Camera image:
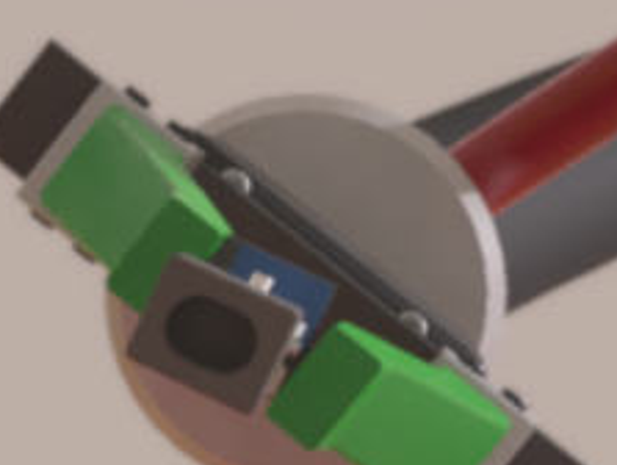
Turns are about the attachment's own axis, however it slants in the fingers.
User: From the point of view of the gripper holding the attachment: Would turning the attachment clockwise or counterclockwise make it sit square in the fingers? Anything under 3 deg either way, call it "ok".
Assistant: Counterclockwise

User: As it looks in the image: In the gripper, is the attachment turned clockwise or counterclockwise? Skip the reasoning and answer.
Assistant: Counterclockwise
